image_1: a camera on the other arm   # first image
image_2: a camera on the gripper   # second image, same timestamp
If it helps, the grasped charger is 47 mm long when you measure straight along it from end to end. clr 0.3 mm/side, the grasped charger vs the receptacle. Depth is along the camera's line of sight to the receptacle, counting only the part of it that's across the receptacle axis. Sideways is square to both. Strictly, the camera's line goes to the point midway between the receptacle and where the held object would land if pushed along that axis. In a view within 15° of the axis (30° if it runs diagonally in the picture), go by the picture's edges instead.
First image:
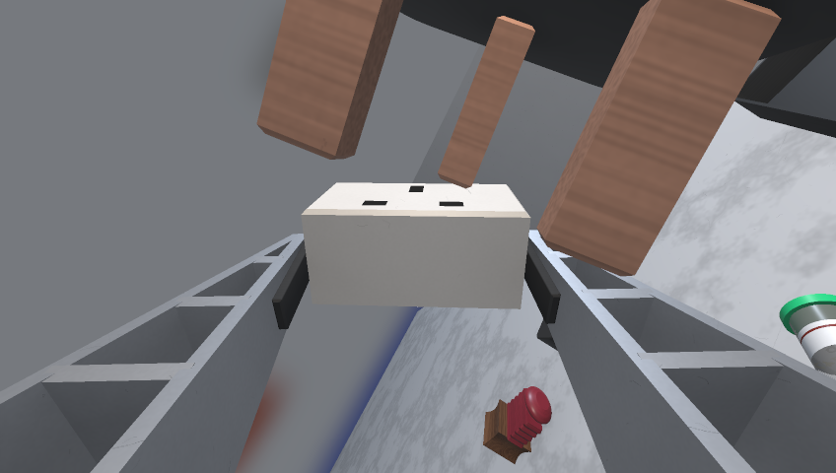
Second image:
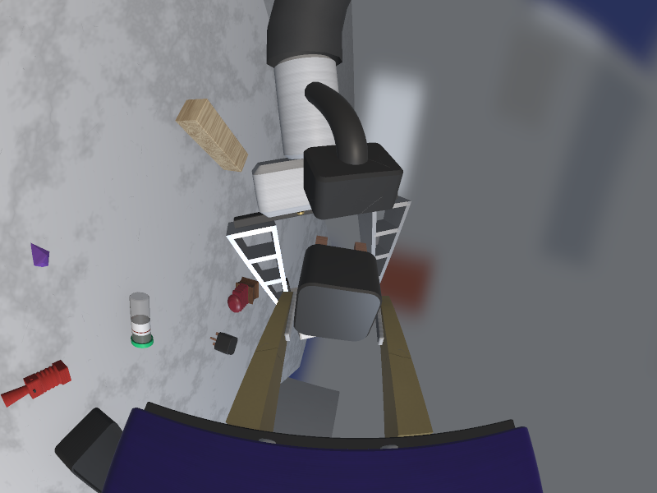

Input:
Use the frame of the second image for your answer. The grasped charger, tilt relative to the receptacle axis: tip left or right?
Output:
right

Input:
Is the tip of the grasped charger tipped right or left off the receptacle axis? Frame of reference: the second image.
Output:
right

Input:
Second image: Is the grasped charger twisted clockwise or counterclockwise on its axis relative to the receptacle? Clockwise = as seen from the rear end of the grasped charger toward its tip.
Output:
clockwise

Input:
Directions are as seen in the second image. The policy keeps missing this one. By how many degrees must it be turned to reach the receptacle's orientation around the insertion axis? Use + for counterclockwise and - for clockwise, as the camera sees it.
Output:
8°

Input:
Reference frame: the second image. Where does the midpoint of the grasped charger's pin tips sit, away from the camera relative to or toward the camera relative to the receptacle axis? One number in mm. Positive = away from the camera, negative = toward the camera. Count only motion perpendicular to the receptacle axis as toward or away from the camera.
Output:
-71
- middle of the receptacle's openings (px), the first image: (415, 194)
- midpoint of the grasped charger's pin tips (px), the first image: (449, 187)
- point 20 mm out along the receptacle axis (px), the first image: (414, 128)
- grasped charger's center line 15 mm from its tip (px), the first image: (511, 31)
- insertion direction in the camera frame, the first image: [0.00, 0.94, 0.35]
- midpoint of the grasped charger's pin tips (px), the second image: (338, 255)
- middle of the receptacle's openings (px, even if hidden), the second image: (337, 319)
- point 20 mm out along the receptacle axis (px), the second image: (346, 336)
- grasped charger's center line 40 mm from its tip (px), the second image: (335, 305)
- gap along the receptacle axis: 21 mm
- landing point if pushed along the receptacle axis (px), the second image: (327, 239)
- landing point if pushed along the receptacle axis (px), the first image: (445, 357)

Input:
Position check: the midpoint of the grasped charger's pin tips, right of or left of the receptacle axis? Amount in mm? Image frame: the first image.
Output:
right, 5 mm

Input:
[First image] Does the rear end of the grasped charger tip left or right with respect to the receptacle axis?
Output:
right
